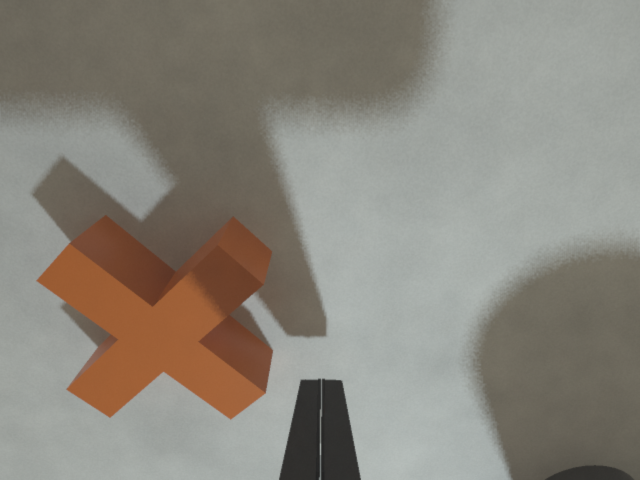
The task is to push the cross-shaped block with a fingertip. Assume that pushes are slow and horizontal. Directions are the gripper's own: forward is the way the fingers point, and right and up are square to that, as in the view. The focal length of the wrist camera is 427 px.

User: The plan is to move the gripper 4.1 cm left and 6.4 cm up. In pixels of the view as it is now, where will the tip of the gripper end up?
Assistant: (180, 212)

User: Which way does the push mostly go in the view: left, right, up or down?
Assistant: up

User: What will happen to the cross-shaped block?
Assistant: It slides, and turns counterclockwise by about 40° (seen from above).
